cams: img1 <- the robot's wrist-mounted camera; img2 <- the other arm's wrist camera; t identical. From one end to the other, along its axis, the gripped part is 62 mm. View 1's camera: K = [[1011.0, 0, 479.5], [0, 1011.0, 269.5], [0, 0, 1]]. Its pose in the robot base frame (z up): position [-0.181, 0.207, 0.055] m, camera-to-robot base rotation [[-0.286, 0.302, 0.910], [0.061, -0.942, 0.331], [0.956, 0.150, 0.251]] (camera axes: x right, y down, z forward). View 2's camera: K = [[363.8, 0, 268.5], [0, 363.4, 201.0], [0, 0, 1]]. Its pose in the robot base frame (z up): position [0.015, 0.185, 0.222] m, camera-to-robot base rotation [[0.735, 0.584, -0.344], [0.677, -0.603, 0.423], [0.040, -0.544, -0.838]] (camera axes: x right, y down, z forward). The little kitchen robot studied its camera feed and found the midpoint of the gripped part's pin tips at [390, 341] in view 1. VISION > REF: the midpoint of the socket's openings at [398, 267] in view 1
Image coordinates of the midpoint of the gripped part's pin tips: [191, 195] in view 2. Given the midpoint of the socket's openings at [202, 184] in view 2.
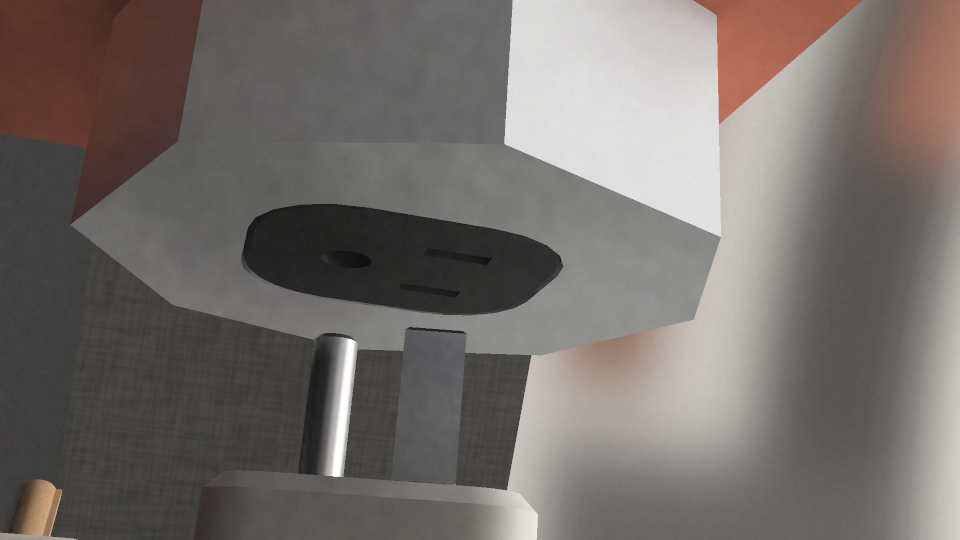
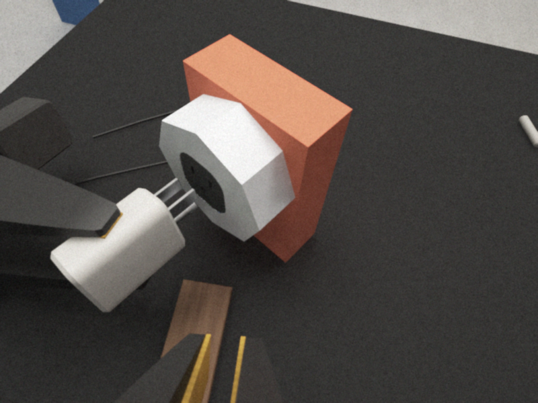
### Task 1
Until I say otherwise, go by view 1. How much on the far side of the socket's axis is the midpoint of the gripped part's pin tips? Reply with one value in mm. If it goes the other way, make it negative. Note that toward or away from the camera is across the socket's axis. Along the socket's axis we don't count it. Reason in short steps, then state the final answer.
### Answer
View 1: leading end at [390, 341], socket at [398, 267]
View 2: leading end at [191, 195], socket at [202, 184]
Let g be the gap along the axis, d the offset away from view 1's camera, and s the offset to the right in view 1
s ≈ -0.1 mm
In view 1 it looks 8.1 mm out along the axis: 0.94 g + 0.33 d = 8.1
In view 2 it looks 0.7 mm across the axis (down is positive): 0.74 d - 0.67 s = 0.7
Solving: g = 8.3 mm, d = 0.9 mm
So: 0.9
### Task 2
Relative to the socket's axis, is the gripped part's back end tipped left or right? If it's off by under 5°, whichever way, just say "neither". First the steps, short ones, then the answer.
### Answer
Leading end at [390, 341]
20 mm back along its center line: [371, 529]
If it were straight, that would be at [372, 529]
The difference has a component of 1.2 px left
At about 9.74 px/mm, that's 1.2 / 9.74 = 0.1 mm
Its back end leans asin(0.1 / 20) = 0° that way
So: neither
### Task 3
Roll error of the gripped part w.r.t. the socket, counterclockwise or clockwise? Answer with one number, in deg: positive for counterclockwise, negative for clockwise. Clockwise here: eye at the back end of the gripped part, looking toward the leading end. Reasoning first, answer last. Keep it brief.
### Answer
Across its leading end, its midline runs from [315, 335] to [464, 347]
Matched to the socket, that would run from [315, 331] to [462, 351]
So it's rolled about 15° counterclockwise
So: 15
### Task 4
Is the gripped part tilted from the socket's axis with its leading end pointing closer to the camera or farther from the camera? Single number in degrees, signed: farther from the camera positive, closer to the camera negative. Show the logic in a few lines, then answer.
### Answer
Leading end at [390, 341]
20 mm back along its center line: [371, 529]
If it were straight, that would be at [372, 529]
The difference has a component of 0.2 px farther from the camera
At about 0.81 px/mm, that's 0.2 / 0.81 = 0.2 mm
Its back end leans asin(0.2 / 20) = 1° that way, so its leading end points closer to the camera
So: -1
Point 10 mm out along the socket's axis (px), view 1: [390, 354]
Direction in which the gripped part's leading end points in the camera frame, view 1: [0.07, -0.95, 0.32]
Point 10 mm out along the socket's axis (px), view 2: [187, 196]
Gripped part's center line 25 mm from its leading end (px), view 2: [149, 228]
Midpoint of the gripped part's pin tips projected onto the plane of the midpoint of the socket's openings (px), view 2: [203, 185]
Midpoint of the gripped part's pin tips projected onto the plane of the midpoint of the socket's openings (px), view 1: [396, 269]
